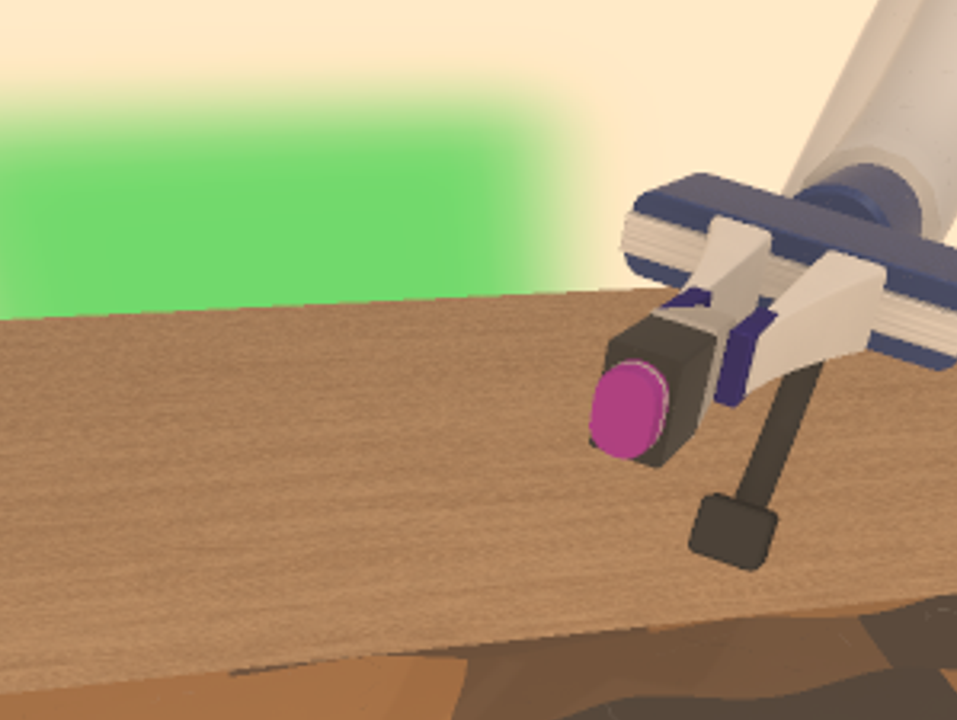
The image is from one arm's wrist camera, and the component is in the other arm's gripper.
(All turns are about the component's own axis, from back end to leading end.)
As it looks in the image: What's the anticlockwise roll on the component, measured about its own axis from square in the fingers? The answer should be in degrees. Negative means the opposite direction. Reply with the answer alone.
0
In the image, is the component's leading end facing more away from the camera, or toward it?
toward
